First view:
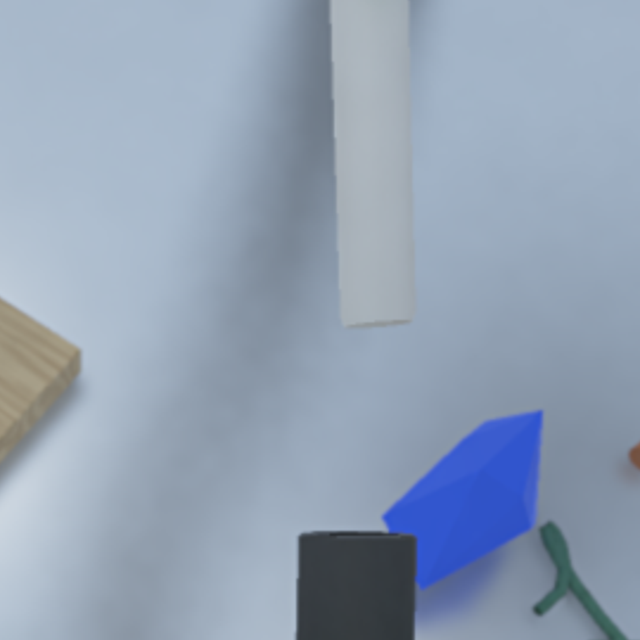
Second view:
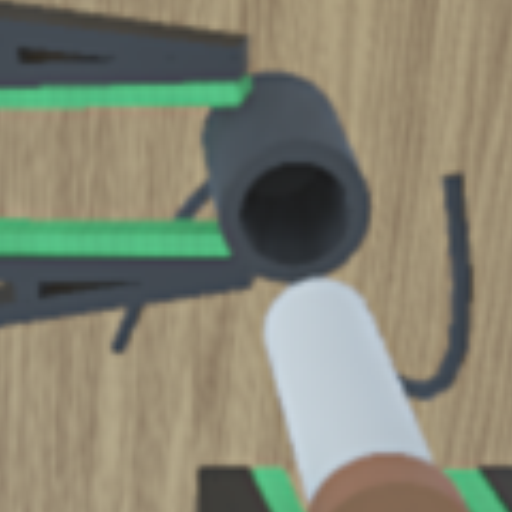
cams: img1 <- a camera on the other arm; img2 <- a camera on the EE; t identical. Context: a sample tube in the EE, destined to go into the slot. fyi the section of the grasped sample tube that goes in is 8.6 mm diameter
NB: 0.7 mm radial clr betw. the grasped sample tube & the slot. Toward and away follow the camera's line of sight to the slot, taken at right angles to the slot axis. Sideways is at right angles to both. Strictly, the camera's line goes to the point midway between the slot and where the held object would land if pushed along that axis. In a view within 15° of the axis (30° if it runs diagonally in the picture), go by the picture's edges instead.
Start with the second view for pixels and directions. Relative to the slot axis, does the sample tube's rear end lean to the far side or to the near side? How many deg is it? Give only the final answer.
3° to the near side
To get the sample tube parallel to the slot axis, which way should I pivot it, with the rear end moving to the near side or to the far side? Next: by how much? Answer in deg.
3° to the far side
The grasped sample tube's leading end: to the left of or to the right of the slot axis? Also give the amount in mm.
1.1 mm left
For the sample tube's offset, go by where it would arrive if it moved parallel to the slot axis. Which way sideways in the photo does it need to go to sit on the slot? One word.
right
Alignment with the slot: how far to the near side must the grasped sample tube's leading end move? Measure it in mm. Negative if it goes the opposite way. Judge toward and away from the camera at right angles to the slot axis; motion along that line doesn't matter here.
1.4
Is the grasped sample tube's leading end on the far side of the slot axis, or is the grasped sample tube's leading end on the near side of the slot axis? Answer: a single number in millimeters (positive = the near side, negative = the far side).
-1.4
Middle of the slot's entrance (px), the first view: [357, 533]
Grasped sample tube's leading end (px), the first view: [378, 324]
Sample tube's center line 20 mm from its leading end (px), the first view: [373, 148]
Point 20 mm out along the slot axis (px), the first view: [361, 364]
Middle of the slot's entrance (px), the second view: [295, 214]
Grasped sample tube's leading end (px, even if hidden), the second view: [317, 326]
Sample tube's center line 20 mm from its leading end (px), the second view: [345, 408]
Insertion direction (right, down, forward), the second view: [0.09, -0.37, 0.93]
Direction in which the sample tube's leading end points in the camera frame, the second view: [0.10, -0.31, 0.94]
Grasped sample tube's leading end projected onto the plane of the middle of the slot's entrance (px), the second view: [288, 231]
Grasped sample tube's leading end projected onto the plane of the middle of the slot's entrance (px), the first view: [372, 534]
